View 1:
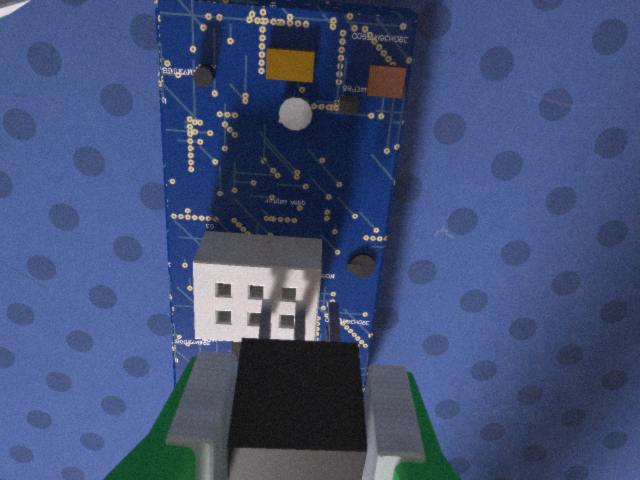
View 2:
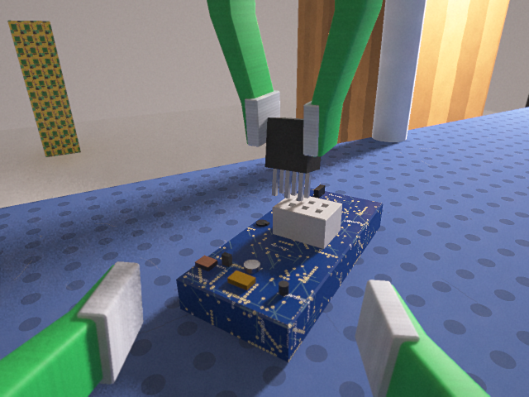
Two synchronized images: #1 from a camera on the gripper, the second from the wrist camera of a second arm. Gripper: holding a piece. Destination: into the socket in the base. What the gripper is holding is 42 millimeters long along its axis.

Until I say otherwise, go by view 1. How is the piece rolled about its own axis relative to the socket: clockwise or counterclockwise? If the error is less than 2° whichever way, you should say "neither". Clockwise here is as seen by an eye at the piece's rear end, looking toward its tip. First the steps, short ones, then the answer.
Across its tip, its midline runs from (262, 314) to (336, 318)
Matched to the socket, that would run from (262, 314) to (336, 318)
So it's rolled about 0°
Answer: neither
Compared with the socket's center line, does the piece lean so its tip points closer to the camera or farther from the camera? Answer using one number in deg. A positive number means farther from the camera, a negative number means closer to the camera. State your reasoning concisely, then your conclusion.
Tip at (299, 316)
30 mm back along its center line: (297, 419)
If it were straight, that would be at (293, 401)
The difference has a component of 18.7 px farther from the camera
At about 3.8 px/mm, that's 18.7 / 3.8 = 4.9 mm
Its rear end leans asin(4.9 / 30) = 9° that way, so its tip points closer to the camera
Answer: -9
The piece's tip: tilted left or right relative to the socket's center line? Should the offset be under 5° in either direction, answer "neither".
neither
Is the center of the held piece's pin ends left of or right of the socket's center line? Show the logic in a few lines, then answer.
Tip at (299, 316), socket at (256, 306)
Gap along the axis ≈ 2.4 mm
Pushed straight in, it lands at (299, 310)
Its miss has a component of 44.1 px right
Scale that way ≈ 4.02 px/mm
Offset = 44.1 / 4.02 = 11.0 mm
Answer: right
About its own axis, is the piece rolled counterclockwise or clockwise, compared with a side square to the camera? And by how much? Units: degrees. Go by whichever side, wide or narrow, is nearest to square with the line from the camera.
clockwise, 2°
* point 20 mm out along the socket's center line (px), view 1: (246, 356)
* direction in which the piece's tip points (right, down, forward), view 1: [-0.01, -0.59, 0.81]
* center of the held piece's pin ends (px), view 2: (290, 196)
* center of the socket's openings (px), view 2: (307, 204)
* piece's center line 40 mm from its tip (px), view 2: (295, 123)
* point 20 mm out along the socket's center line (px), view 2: (309, 170)
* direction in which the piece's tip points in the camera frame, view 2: [-0.05, 0.97, 0.26]
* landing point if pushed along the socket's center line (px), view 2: (290, 200)
